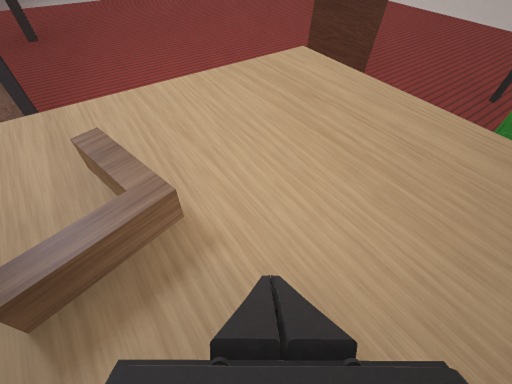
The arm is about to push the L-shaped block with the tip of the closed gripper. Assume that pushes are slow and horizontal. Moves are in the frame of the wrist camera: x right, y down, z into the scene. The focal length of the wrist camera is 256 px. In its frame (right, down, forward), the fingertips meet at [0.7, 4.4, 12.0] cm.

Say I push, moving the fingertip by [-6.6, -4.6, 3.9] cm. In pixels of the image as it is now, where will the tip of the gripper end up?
[160, 188]

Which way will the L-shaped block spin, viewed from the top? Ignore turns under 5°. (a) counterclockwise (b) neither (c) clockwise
a

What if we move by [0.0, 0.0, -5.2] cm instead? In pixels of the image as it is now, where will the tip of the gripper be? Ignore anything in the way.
[280, 356]

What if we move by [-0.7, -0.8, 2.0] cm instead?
[254, 257]
